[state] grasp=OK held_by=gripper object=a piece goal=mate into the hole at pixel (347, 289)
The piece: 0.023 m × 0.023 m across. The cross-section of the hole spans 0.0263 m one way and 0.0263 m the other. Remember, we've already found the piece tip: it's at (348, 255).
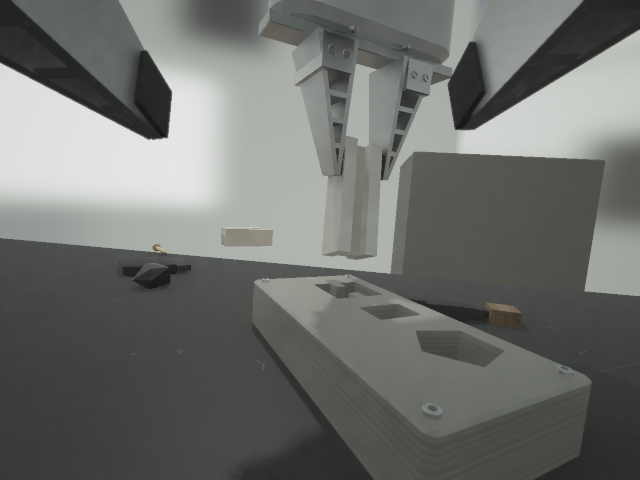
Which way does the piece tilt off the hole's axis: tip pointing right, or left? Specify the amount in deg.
Right, 0.5°
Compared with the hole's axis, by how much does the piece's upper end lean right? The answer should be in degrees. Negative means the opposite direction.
-0.5
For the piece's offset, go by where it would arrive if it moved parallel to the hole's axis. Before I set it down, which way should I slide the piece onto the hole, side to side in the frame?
Right
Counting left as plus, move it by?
-0.8 mm
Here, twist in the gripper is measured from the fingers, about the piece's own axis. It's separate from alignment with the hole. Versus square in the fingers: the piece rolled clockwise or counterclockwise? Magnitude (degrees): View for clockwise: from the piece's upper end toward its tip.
Clockwise, 5.3°
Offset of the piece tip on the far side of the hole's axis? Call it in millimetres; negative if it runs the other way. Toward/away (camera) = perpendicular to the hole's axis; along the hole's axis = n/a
17.4
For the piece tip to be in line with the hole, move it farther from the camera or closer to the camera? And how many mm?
Closer, 17.4 mm
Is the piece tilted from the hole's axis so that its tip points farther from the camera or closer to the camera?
Closer
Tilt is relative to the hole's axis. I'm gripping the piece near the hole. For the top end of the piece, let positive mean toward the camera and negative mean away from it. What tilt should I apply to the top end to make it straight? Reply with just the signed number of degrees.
17.5
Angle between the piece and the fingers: 17.6°
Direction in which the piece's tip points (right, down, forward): [-0.08, 0.98, -0.19]
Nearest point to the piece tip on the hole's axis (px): (349, 261)
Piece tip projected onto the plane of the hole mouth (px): (346, 281)
